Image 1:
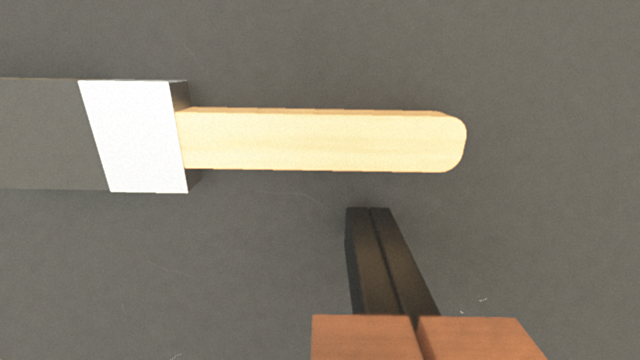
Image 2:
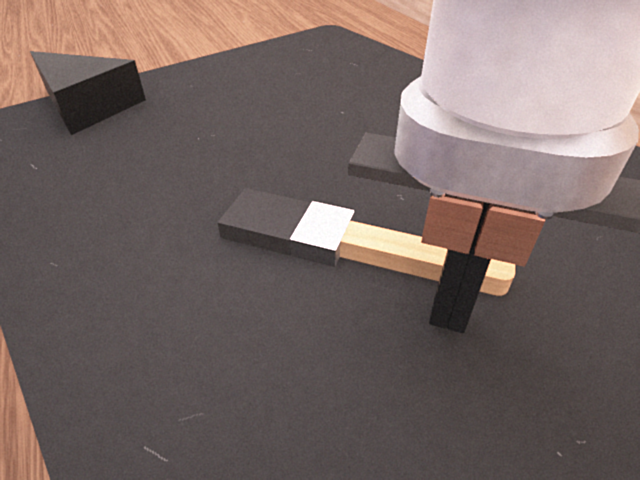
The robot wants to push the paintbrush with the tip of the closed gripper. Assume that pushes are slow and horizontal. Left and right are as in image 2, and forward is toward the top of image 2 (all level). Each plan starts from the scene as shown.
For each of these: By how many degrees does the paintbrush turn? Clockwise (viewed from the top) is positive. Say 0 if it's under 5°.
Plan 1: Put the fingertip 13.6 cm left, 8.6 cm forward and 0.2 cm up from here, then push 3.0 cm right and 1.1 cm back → 0
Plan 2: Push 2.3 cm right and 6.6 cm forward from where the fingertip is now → -30
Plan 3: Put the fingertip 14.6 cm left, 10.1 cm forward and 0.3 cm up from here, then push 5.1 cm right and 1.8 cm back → 0
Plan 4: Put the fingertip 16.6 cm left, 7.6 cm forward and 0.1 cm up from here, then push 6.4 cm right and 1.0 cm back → 0
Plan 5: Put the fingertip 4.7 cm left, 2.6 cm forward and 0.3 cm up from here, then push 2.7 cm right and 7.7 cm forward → -45
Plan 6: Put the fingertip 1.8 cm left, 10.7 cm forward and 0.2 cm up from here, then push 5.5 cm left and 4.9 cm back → -17
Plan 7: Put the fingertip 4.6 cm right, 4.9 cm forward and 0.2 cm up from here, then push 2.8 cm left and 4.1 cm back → 20
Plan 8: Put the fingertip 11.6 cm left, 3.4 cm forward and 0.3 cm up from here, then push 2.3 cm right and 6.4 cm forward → 31
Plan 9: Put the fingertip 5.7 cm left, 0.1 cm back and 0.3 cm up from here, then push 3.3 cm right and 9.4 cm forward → -39
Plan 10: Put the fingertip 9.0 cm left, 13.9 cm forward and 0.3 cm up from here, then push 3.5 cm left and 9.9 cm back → -35
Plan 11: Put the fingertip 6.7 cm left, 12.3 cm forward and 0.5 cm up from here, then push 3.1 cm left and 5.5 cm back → -19
